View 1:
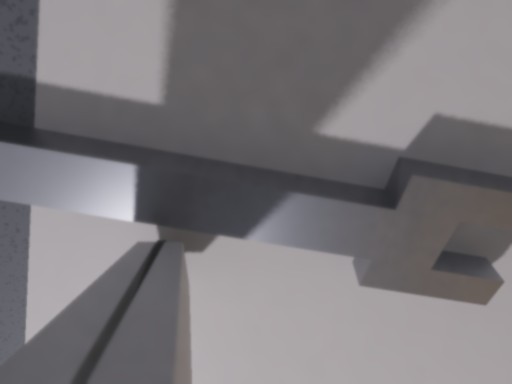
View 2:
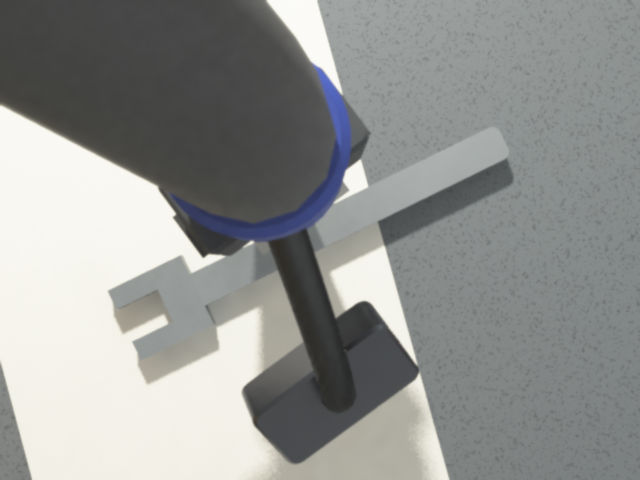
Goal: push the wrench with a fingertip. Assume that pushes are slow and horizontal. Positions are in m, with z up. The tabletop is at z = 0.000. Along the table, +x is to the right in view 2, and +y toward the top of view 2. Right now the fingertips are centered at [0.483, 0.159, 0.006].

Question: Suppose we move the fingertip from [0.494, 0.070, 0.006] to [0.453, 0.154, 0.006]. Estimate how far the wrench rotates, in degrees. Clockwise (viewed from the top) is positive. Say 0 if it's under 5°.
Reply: 27
